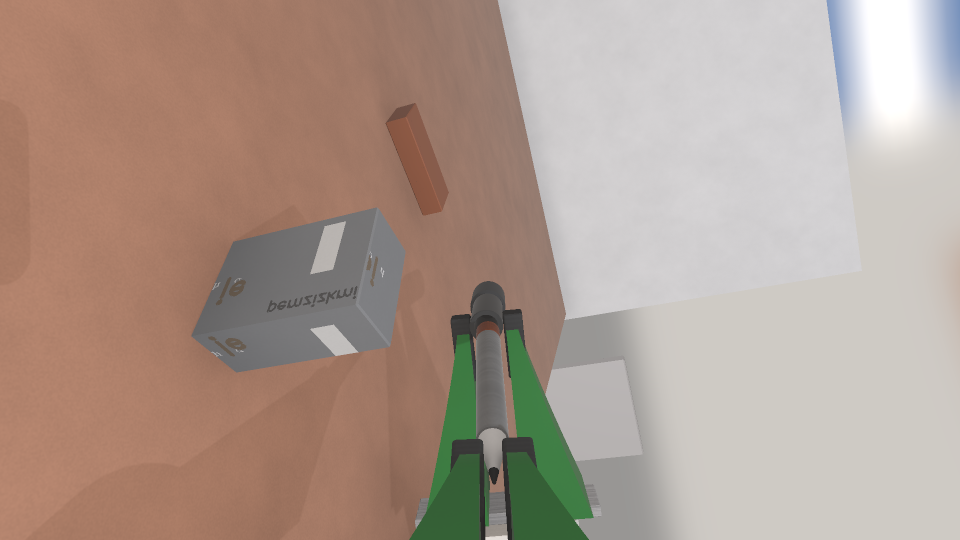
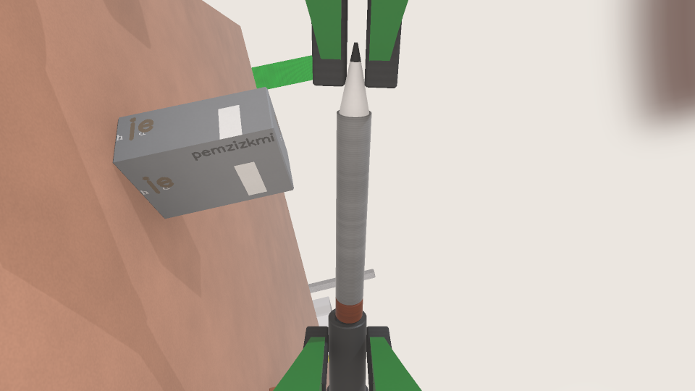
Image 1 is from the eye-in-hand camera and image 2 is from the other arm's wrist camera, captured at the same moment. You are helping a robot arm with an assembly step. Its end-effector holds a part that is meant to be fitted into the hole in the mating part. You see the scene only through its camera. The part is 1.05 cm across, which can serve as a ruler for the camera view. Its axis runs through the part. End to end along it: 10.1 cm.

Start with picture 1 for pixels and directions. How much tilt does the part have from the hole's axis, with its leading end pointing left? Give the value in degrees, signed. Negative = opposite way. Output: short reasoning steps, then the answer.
Leading end at (487, 330)
50 mm back along its center line: (490, 388)
If it were straight, that would be at (485, 367)
The difference has a component of 6.5 px right
At about 2.73 px/mm, that's 6.5 / 2.73 = 2.4 mm
Its back end leans asin(2.4 / 50) = 3° that way, so its leading end points left
So: 3

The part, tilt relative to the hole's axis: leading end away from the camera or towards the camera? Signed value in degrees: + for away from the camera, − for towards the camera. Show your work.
Leading end at (487, 330)
50 mm back along its center line: (490, 388)
If it were straight, that would be at (485, 367)
The difference has a component of 21.3 px away from the camera
At about 2.61 px/mm, that's 21.3 / 2.61 = 8.2 mm
Its back end leans asin(8.2 / 50) = 9° that way, so its leading end points towards the camera
So: -9

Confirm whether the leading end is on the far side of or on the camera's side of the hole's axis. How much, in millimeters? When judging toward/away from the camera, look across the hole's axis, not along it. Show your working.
Picture 1: leading end at (487, 330), hole at (486, 326)
Picture 2: leading end at (348, 315), hole at (347, 316)
Let g be the gap along the axis, d the offset away from picture 1's camera, and s the offset to the right in picture 1
s ≈ 0.9 mm
In picture 1 it looks 2.0 mm out along the axis: 0.26 g + 0.97 d - 0.01 s = 2.0
In picture 2 it looks 0.3 mm out along the axis: 0.82 g - 0.56 d - 0.1 s = 0.3
Solving: g = 1.6 mm, d = 1.6 mm
So: far side, 1.6 mm
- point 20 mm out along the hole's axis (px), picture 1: (485, 338)
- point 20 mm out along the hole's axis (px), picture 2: (347, 271)
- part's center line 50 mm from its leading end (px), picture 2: (351, 203)
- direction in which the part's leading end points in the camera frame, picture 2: [-0.02, 0.88, 0.47]
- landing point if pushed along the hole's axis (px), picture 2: (348, 318)
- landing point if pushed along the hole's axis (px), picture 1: (487, 330)

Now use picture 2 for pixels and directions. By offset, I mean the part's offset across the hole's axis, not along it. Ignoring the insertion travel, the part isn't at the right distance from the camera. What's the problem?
It's too close to the camera.

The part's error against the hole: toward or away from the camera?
Toward
